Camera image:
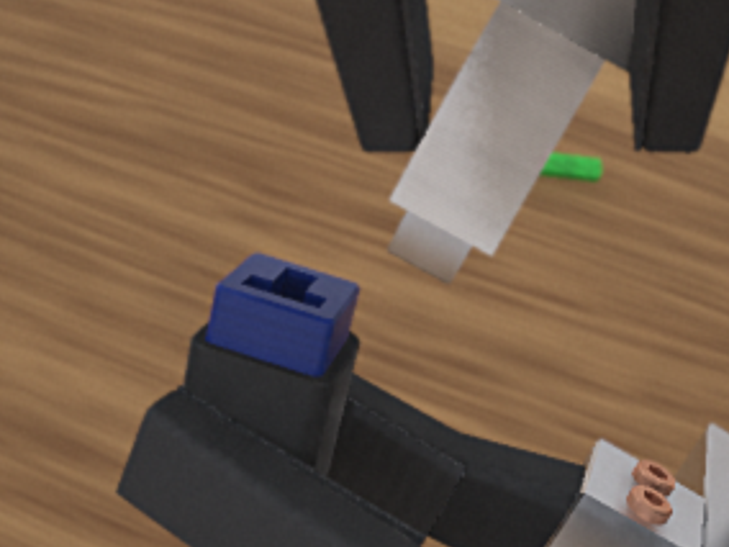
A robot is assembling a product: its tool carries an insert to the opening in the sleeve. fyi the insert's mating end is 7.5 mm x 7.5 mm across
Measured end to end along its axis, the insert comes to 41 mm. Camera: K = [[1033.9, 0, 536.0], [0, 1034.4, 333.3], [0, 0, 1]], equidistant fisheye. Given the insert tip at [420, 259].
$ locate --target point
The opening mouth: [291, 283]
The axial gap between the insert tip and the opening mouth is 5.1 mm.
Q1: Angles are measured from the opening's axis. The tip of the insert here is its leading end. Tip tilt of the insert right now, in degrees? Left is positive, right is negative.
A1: +13°
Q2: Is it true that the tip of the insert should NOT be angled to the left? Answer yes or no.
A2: yes
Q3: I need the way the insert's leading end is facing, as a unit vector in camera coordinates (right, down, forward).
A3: [-0.50, 0.83, 0.27]
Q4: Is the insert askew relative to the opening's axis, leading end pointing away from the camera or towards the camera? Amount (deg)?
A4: 1 degree towards
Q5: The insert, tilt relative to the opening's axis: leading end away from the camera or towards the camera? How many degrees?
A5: 1 degree towards
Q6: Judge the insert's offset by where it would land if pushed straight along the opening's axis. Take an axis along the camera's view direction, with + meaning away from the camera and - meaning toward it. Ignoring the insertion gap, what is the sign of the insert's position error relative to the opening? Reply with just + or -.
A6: +
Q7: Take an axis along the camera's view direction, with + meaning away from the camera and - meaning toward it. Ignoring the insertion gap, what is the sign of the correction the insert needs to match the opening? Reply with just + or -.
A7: -
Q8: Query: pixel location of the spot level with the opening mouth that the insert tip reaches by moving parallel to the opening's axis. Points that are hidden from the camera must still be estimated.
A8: [408, 302]
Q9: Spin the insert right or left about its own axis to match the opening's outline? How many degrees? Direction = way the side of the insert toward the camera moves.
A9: 4 degrees left
